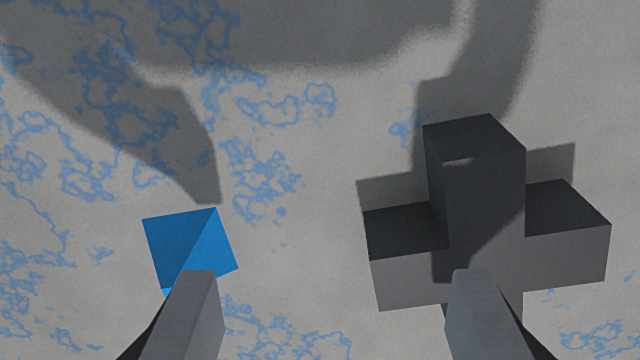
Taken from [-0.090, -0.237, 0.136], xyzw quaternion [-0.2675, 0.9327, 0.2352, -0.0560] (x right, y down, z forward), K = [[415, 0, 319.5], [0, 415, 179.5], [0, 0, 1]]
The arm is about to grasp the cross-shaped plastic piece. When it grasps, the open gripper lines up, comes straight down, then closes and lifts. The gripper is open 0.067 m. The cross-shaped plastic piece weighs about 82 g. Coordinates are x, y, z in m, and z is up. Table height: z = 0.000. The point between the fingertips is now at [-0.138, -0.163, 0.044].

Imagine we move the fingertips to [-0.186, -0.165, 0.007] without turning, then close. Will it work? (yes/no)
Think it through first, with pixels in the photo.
Open fingertips: [353, 279] and [523, 278]
Their height above the table: 0.007 m
Way in: clear.
The fingers overlap it by 0.022 m from their tips.
Width at the pads: 0.052 m
Once gripped, the pads press on it about 10° from head-on.
Weight: about 82 g
Center of mass: [473, 243], 0.020 m horizontally from the middle of where it's gripped
The pads can hold that.
Answer: yes
